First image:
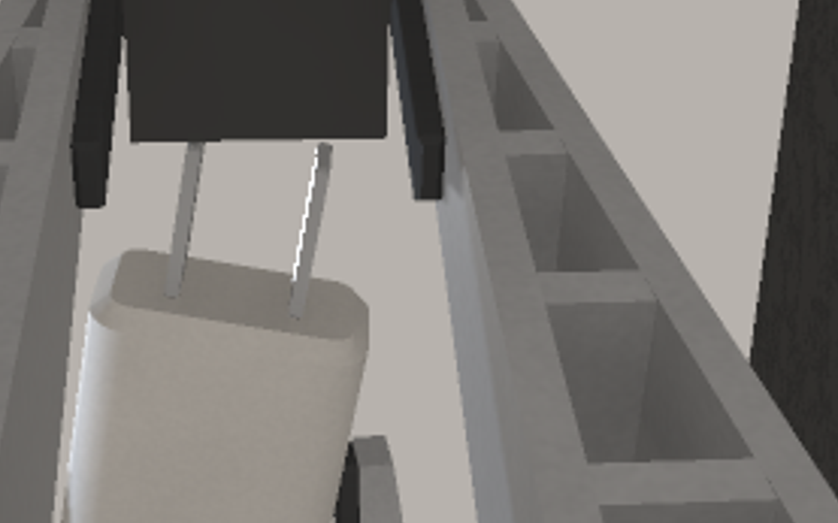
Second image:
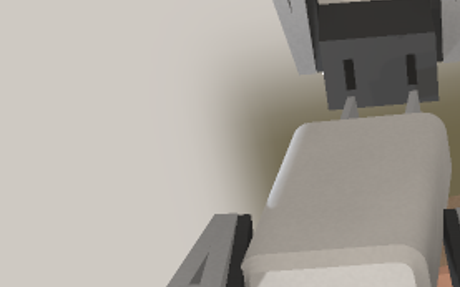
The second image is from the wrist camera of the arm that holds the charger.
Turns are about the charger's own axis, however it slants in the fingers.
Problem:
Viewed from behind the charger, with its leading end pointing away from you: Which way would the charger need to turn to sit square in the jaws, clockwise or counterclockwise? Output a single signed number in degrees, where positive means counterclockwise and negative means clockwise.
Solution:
-10
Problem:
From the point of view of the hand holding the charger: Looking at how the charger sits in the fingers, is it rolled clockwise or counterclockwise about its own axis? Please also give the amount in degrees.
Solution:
10° counterclockwise
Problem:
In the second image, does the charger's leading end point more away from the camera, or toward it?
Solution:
away
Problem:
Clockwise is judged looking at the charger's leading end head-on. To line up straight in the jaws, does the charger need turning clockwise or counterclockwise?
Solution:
counterclockwise
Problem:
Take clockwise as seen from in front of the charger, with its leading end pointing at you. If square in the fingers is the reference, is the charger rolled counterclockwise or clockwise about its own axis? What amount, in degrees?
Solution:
10° clockwise
